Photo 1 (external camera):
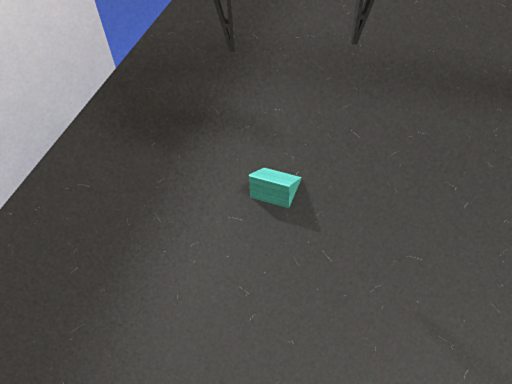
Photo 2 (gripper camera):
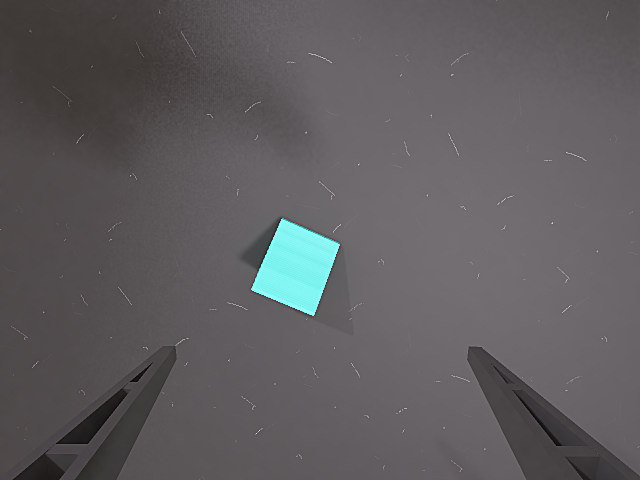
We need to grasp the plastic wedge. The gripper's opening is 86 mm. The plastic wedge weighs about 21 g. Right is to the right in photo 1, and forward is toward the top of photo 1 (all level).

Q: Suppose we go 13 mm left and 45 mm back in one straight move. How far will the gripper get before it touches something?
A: All the way
